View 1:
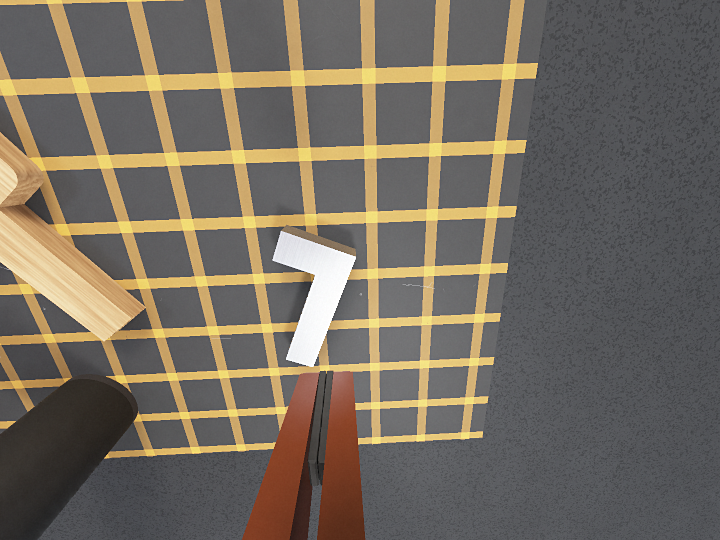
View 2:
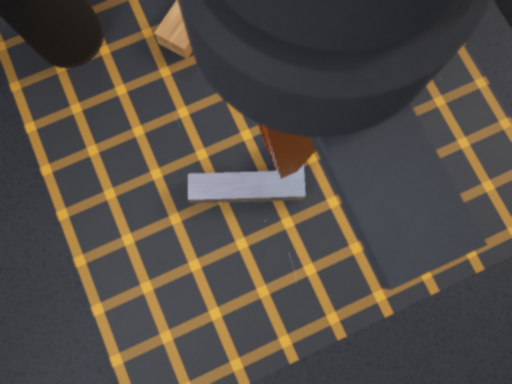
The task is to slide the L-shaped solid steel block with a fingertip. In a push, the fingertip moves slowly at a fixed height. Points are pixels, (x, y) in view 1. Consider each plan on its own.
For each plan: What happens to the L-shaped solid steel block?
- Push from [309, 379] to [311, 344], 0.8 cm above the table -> It slides along with almost no turn.
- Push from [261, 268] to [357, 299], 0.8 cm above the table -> It slides, and turns clockwise by about 40° (seen from above).
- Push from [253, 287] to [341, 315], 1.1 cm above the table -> It slides, and turns counterclockwise by about 25° (seen from above).
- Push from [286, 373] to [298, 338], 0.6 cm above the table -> It slides along with almost no turn.
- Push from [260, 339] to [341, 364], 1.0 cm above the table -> It slides, and turns counterclockwise by about 40° (seen from above).
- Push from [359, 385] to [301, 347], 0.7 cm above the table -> It slides, and turns clockwise by about 15° (seen from above).
